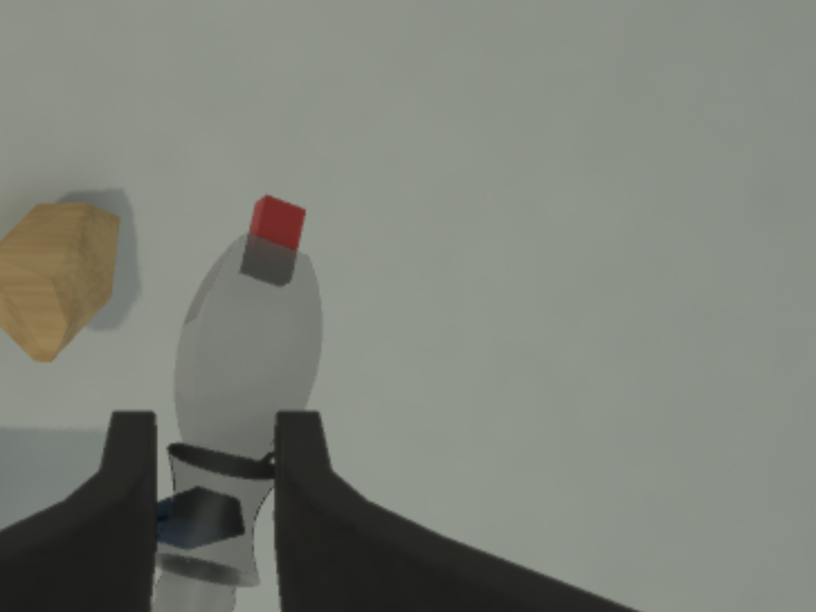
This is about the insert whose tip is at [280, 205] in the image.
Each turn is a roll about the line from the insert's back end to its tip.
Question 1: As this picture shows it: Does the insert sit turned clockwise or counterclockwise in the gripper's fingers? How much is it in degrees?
clockwise, 23°

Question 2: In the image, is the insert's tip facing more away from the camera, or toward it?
away

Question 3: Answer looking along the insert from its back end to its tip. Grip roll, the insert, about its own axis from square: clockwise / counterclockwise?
clockwise
